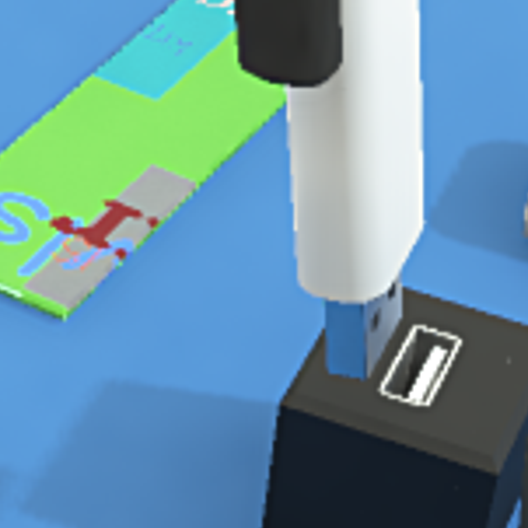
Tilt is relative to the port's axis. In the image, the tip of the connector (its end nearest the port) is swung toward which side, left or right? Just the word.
right
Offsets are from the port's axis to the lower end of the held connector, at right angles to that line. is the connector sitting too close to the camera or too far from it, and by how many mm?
too close to the camera, 7.5 mm
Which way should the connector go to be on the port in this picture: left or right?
right
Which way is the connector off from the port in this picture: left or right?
left
